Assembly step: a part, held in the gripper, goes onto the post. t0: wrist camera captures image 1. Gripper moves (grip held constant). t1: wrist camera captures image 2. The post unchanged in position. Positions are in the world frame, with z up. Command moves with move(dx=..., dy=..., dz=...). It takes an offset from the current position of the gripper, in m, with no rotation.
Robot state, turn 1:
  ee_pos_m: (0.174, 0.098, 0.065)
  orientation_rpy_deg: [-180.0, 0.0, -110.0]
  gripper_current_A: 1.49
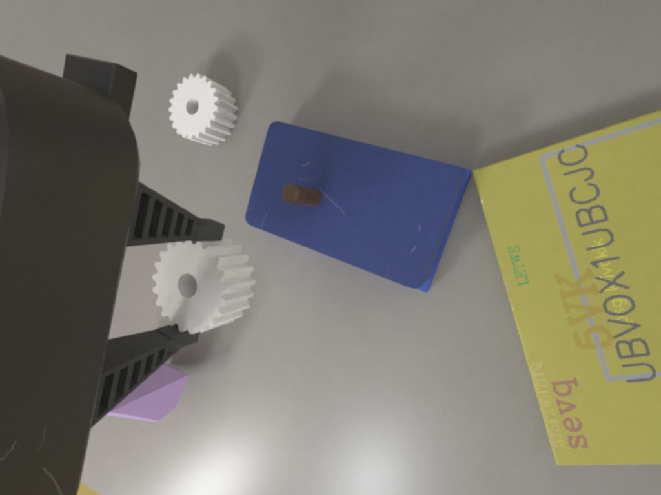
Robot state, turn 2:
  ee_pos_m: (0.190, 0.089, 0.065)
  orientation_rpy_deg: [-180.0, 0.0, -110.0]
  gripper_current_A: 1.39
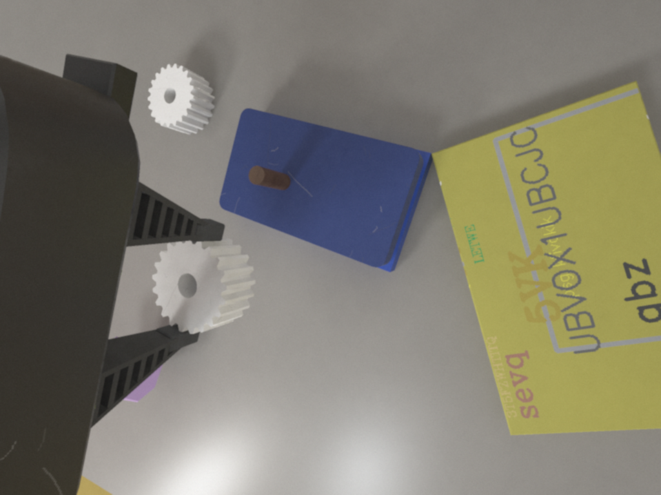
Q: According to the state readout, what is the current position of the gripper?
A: (0.190, 0.089, 0.065)
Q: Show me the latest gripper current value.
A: 1.39 A
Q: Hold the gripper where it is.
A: move(dx=0.000, dy=0.000, dz=0.000)
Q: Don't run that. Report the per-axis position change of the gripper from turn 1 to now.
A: (0.016, -0.009, 0.000)
